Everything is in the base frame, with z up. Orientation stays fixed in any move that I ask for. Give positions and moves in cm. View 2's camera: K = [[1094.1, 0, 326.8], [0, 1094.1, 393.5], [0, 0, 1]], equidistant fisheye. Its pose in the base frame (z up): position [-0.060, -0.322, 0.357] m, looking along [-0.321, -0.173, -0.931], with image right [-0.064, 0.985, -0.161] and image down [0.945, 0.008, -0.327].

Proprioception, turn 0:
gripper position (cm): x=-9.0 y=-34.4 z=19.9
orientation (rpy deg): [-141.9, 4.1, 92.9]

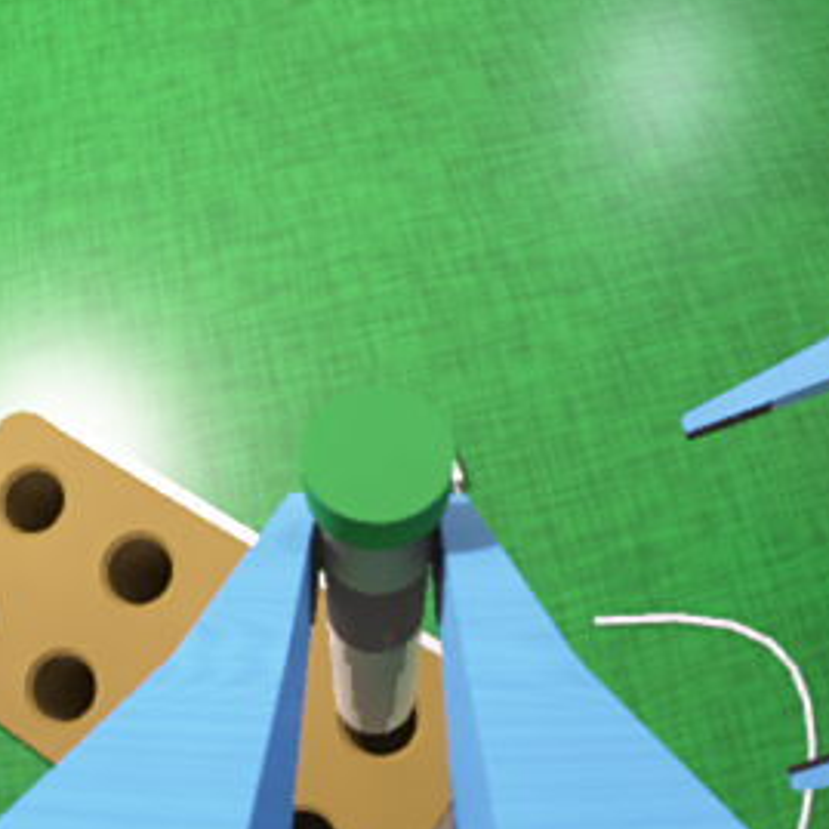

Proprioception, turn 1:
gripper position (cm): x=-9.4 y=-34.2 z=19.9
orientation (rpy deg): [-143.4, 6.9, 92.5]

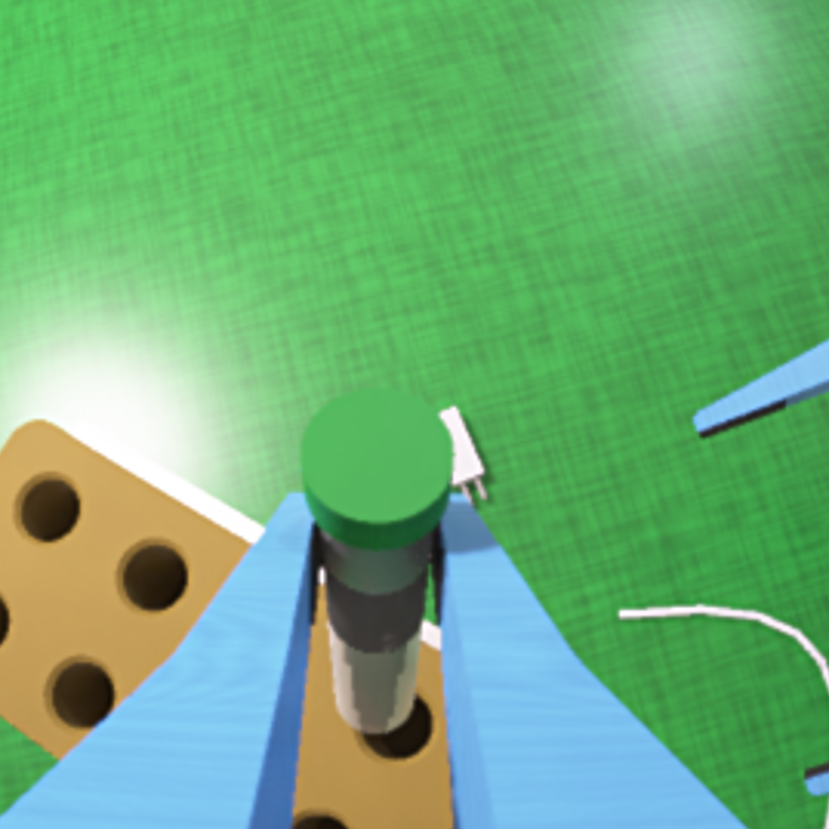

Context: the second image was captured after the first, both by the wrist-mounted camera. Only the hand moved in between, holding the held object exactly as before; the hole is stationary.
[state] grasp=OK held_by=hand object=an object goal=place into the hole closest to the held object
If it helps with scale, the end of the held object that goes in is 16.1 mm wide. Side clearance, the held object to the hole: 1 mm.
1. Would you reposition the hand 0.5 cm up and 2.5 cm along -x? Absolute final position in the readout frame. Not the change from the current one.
x=-11.9 y=-34.2 z=20.4
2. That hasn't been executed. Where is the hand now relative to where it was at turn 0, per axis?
x=-0.4 y=0.2 z=0.0
